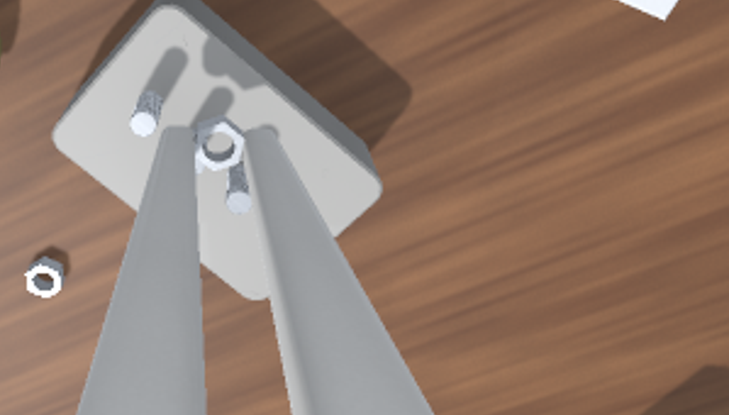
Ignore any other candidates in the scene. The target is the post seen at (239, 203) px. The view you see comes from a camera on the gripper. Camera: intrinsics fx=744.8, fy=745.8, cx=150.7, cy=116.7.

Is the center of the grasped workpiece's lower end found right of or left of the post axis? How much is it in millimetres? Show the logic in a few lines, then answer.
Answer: Leading end at (217, 138), post at (239, 203)
Gap along the axis ≈ 0.5 mm
Pushed straight on, it lands at (217, 137)
Its miss has a component of 22.8 px left
Scale that way ≈ 4.65 px/mm
Offset = 22.8 / 4.65 = 4.9 mm
Answer: 4.9 mm left
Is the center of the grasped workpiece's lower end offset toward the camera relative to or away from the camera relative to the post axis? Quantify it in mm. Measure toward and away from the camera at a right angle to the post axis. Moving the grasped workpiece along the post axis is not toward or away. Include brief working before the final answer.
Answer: Leading end at (217, 138), post at (239, 203)
Gap along the axis ≈ 0.5 mm
Pushed straight on, it lands at (217, 137)
Its miss has a component of 65.1 px toward the camera
Scale that way ≈ 4.21 px/mm
Offset = 65.1 / 4.21 = 15.5 mm
Answer: 15.5 mm toward
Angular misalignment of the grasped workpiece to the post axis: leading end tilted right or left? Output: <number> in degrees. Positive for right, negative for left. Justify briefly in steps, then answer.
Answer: Leading end at (217, 138)
10 mm back along its center line: (219, 156)
If it were straight, that would be at (216, 157)
The difference has a component of 3.4 px right
At about 5.02 px/mm, that's 3.4 / 5.02 = 0.7 mm
Its tail end leans asin(0.7 / 10) = 4° that way, so its leading end points left
Answer: -4
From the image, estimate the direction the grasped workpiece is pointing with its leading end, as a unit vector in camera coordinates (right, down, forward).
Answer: [0.04, -0.34, 0.94]
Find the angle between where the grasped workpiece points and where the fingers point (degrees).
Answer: 0
